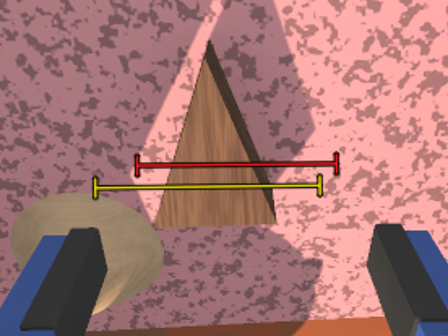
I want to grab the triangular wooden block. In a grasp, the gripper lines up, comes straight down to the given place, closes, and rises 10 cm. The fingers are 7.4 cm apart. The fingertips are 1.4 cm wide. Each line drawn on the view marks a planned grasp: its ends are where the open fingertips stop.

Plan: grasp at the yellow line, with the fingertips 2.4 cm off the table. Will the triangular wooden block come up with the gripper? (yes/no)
no
